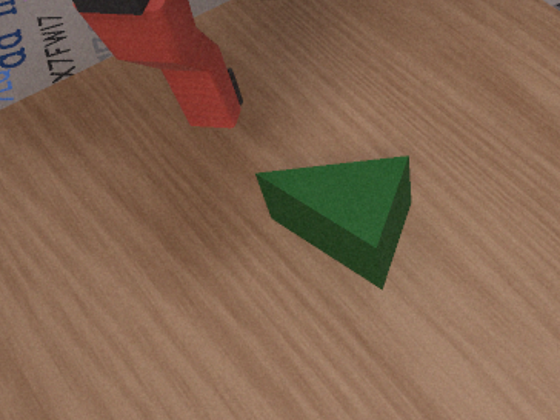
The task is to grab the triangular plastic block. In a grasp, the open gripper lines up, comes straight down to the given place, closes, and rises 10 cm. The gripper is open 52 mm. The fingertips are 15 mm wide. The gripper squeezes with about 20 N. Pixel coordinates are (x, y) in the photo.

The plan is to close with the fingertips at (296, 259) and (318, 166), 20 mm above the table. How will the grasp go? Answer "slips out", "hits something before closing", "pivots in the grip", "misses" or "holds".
holds
